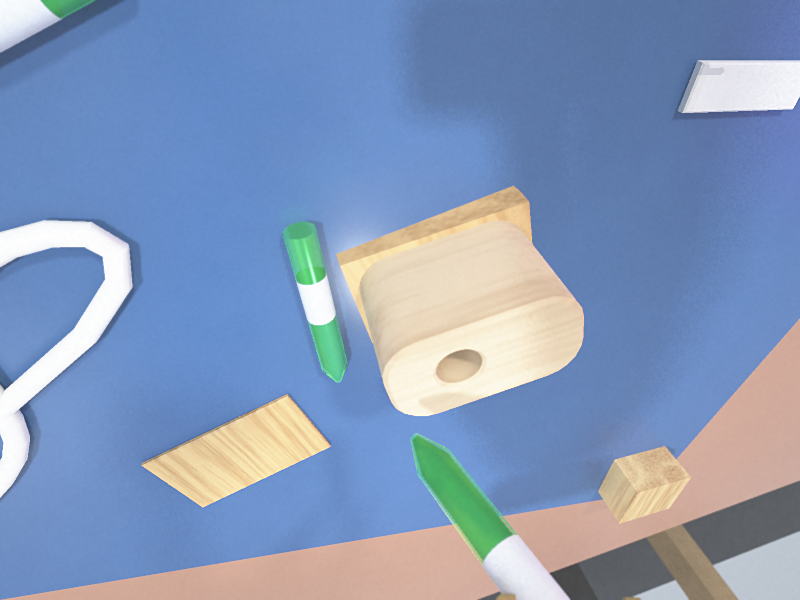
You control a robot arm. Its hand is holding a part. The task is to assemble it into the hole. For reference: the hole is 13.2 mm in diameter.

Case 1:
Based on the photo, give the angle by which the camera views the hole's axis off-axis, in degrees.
51°

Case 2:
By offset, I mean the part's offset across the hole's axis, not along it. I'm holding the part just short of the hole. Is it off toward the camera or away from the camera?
It's off away from the camera.

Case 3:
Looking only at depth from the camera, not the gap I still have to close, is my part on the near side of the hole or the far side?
It's on the far side.

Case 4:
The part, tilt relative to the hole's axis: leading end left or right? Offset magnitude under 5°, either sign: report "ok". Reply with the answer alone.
left

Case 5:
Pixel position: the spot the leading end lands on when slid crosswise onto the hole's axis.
x=478, y=411

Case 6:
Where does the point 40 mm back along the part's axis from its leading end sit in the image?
x=524, y=581

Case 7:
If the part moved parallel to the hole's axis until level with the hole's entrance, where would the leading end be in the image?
x=401, y=392

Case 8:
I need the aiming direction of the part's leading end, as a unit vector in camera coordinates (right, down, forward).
[-0.52, -0.53, 0.67]

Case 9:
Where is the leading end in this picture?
x=414, y=436

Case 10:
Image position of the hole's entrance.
x=460, y=368

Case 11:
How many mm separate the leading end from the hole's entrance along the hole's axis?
14.4 mm

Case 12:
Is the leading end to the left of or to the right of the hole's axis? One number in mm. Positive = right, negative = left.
-17.2

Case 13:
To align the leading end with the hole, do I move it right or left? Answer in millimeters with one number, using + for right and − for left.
+17.2
